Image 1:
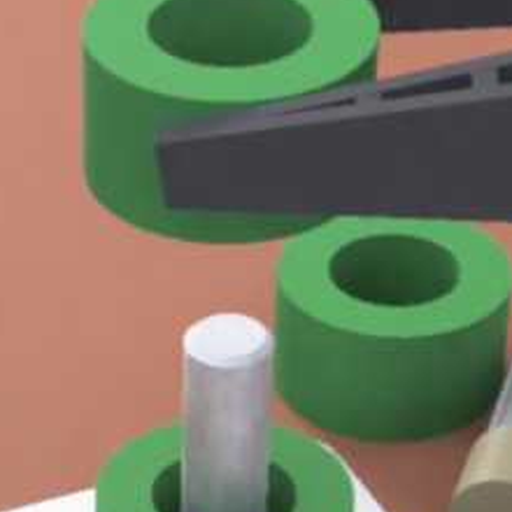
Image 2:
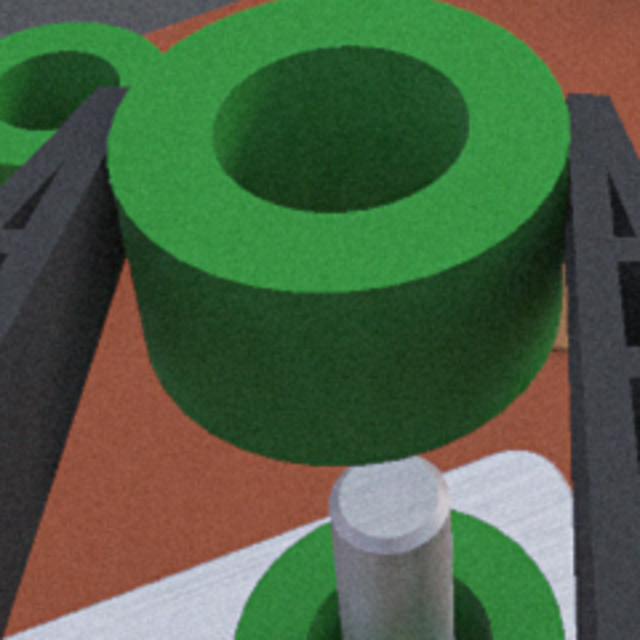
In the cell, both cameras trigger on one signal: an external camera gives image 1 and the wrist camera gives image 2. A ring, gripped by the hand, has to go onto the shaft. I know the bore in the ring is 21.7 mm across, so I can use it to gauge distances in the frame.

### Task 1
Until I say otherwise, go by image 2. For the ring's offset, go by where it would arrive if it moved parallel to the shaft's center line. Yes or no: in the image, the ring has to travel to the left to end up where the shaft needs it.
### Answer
No

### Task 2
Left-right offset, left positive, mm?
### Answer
1.9 mm

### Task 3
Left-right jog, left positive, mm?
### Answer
-1.9 mm

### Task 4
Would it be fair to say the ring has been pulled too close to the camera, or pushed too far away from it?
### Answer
pushed

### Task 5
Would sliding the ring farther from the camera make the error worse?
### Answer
Yes

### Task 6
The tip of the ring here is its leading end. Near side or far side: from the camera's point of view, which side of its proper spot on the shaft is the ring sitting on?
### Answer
Far side
